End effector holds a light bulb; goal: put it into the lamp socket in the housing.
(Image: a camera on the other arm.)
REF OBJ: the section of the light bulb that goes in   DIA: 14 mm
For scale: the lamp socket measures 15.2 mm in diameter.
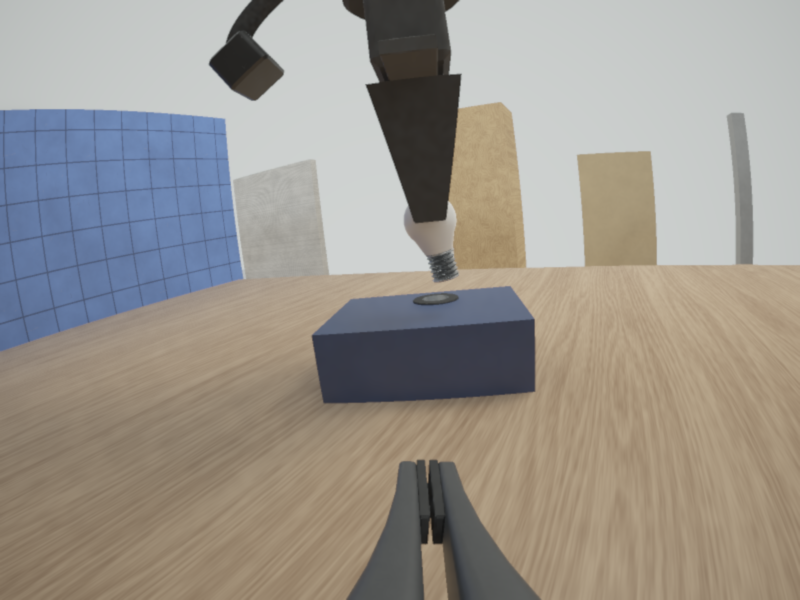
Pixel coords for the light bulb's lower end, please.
x=446, y=278
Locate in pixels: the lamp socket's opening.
x=435, y=297
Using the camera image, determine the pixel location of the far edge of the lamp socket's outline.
x=435, y=295
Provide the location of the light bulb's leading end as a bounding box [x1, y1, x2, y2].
[433, 273, 459, 282]
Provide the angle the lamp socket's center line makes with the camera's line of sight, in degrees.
78
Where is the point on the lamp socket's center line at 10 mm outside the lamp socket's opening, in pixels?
x=434, y=281
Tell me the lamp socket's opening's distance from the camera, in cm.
24.5 cm
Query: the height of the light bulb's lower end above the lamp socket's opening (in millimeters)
16.6
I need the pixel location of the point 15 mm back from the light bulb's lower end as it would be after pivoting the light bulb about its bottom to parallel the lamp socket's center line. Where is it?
x=443, y=248
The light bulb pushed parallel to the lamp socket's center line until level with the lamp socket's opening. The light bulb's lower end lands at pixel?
x=449, y=310
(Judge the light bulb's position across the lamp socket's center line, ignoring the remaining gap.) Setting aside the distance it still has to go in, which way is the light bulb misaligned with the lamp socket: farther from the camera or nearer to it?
Nearer
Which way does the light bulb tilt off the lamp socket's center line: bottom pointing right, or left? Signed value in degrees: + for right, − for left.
10
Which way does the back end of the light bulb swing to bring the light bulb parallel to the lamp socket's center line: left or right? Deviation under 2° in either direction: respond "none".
Right
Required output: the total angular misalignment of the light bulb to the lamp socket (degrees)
10
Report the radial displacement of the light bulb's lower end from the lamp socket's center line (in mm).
35.0
